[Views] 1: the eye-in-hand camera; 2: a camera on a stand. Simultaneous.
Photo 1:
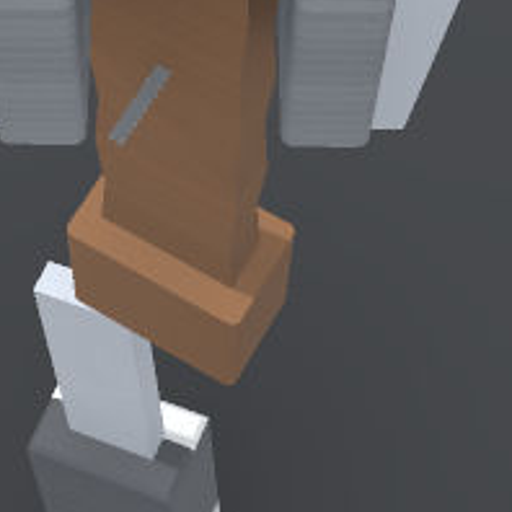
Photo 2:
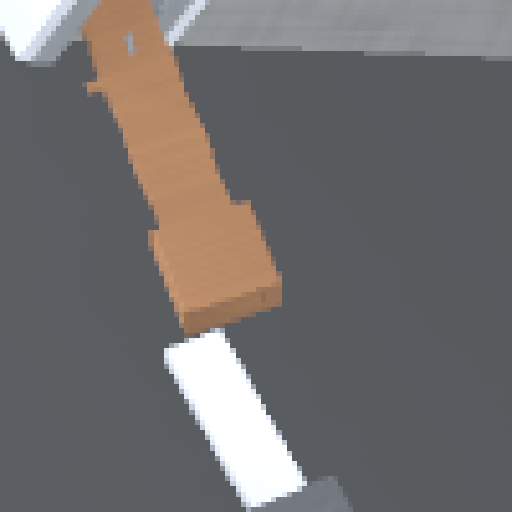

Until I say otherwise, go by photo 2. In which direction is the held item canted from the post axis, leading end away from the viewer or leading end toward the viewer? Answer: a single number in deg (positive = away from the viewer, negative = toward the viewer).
2

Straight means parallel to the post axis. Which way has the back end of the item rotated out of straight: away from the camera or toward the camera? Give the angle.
Toward the camera, 2°

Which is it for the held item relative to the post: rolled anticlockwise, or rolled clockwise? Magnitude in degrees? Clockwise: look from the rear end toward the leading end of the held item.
clockwise, 8°

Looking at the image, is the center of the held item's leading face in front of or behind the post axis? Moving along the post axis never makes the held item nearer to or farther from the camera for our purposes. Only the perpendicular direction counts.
behind

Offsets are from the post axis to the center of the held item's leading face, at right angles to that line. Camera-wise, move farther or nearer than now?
Nearer

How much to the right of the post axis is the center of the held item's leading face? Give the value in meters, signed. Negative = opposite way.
0.0087

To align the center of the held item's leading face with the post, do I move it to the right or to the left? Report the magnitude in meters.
left, 0.0087 m

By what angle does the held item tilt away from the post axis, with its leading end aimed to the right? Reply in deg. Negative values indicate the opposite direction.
-7
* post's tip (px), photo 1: [87, 291]
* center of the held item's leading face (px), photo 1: [180, 296]
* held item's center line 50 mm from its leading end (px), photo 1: [181, 27]
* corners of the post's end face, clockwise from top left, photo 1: [48, 260], [142, 293], [128, 323], [33, 290]
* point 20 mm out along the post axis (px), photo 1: [64, 183]
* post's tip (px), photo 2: [192, 343]
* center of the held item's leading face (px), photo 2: [233, 309]
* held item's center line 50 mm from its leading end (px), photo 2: [127, 47]
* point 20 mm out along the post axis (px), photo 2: [137, 244]
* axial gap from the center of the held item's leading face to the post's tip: 0.0036 m
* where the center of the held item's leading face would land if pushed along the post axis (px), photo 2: [243, 327]
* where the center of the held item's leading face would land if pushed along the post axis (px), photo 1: [182, 314]

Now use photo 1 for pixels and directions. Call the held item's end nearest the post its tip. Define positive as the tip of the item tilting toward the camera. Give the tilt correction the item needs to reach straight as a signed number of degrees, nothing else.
6

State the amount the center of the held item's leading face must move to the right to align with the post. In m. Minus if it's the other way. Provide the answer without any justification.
-0.0085

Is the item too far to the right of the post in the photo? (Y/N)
Y

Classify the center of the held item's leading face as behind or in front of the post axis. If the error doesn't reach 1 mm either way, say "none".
in front
